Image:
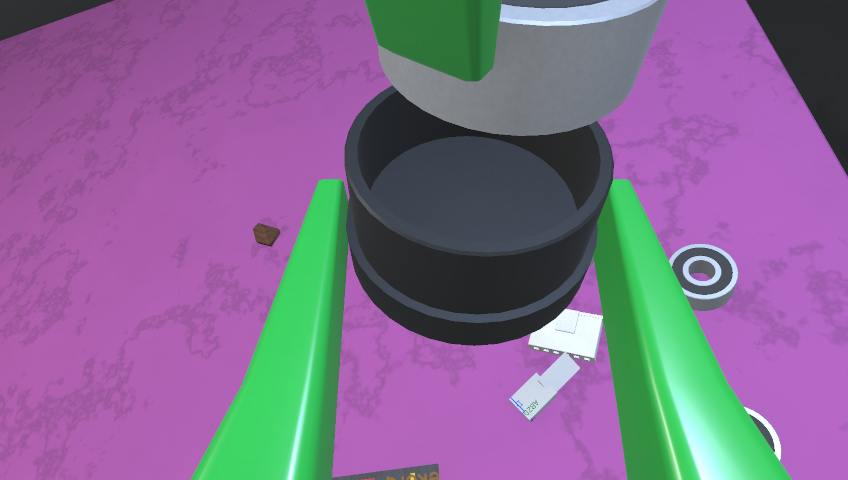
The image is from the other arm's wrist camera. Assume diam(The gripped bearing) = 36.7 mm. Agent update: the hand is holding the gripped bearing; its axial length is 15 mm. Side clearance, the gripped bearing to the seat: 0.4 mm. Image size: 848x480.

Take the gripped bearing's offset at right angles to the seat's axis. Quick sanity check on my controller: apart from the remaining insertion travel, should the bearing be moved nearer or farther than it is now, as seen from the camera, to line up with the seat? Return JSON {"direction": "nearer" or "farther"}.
{"direction": "nearer"}
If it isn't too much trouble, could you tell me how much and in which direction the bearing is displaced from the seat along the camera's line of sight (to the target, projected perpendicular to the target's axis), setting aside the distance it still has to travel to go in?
7 mm away from the camera
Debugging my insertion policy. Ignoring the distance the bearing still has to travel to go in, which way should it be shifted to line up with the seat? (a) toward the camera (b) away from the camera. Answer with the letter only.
a
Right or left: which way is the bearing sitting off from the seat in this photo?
right
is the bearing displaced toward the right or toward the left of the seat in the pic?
toward the right
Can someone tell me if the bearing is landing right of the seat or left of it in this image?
It's landing right of it.
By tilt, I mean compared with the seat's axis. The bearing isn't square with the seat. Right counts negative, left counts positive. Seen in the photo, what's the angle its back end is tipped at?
-2°
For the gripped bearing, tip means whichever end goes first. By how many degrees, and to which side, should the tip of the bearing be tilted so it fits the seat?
2° to the right
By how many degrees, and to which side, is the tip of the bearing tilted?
2° to the left
